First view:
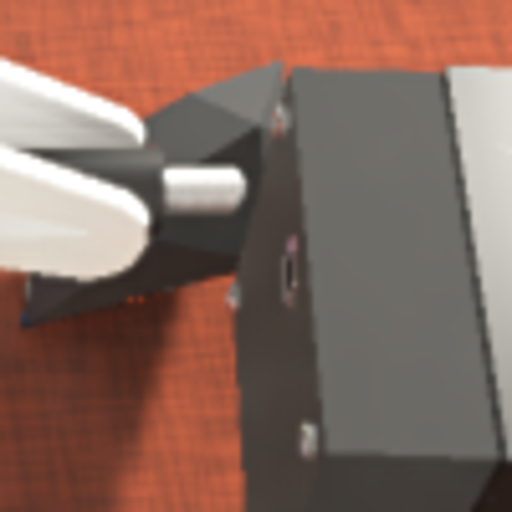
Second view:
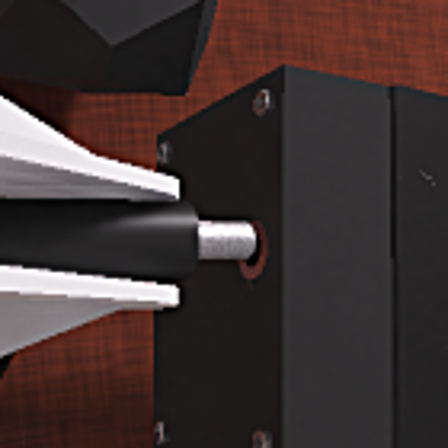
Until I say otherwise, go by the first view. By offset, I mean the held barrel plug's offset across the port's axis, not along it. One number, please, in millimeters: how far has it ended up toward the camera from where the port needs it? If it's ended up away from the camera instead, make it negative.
+14.4 mm
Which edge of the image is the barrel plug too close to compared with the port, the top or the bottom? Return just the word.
top
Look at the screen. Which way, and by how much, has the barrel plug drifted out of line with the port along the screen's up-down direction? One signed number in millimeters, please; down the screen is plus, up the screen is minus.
-10.7 mm
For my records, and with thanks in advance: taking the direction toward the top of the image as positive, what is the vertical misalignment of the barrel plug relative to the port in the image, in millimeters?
+10.7 mm
